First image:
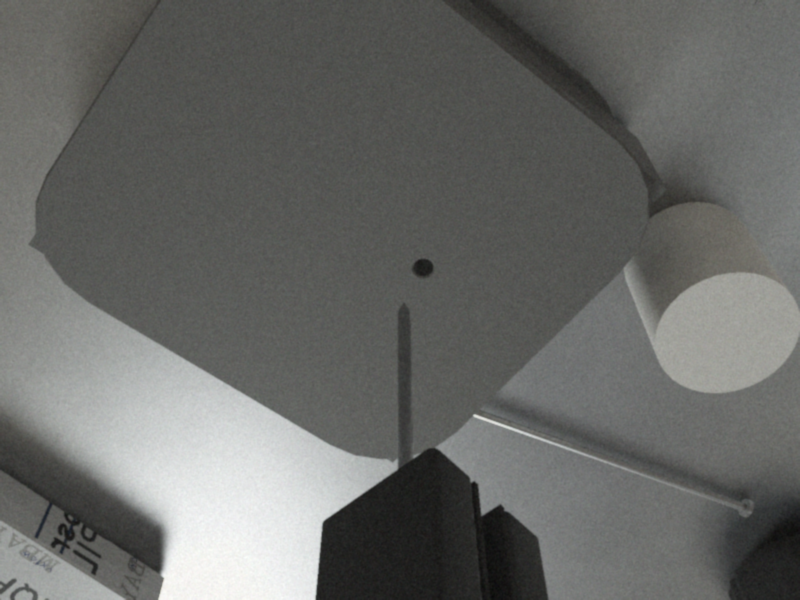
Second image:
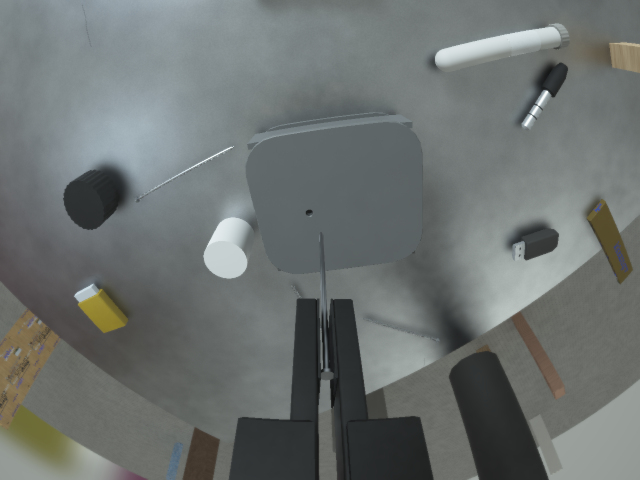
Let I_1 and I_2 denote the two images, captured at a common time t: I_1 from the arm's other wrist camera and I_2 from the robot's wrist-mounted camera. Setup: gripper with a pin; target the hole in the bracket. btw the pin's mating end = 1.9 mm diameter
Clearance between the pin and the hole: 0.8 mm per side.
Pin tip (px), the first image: (404, 303)
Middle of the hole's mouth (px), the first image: (423, 268)
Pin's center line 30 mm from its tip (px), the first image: (405, 426)
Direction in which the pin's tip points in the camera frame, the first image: [0.00, -0.51, 0.86]
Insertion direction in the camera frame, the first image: [0.00, -0.51, 0.86]
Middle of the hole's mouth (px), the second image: (309, 213)
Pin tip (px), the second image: (321, 232)
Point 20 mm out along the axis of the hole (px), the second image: (308, 232)
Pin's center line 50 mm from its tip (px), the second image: (324, 307)
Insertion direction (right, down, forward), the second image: [0.00, -0.51, 0.86]
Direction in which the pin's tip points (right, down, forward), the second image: [0.00, -0.51, 0.86]
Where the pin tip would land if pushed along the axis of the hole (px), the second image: (320, 213)
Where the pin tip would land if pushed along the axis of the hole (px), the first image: (403, 245)
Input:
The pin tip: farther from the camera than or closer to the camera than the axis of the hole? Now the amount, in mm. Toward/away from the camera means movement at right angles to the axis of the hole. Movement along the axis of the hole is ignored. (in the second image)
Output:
Farther, 1 mm
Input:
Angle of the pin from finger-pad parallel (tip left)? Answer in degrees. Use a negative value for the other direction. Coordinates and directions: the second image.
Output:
0
